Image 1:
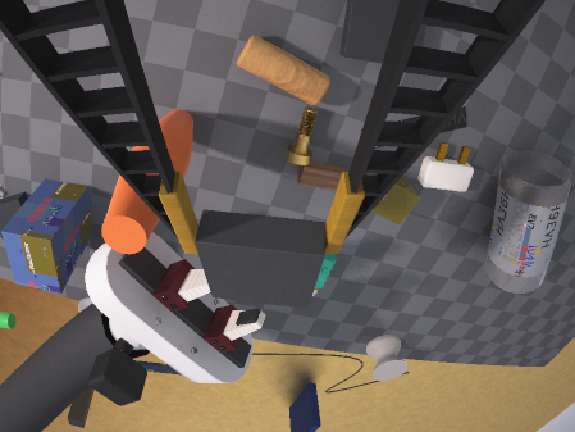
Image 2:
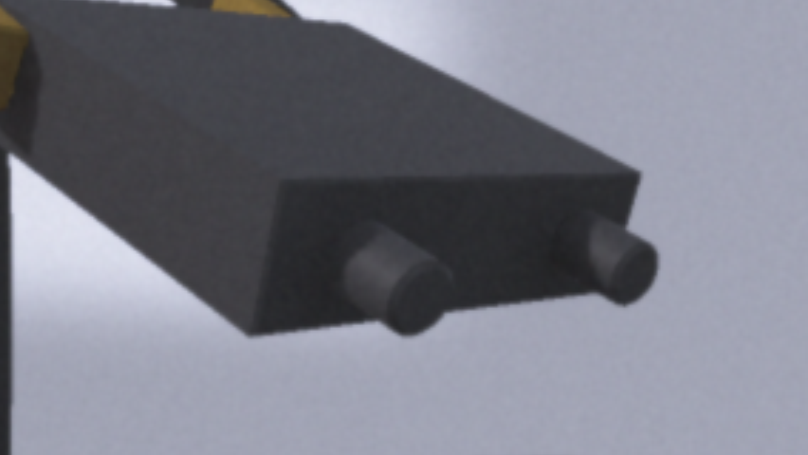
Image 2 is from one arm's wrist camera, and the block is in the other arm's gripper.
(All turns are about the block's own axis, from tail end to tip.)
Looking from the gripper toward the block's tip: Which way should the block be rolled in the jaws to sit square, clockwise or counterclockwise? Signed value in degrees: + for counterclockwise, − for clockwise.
7
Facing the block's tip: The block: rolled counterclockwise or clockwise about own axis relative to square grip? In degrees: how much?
Counterclockwise, 7°
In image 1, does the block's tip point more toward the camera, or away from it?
Away
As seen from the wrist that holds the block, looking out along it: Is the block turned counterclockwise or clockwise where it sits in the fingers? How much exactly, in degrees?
Clockwise, 7°
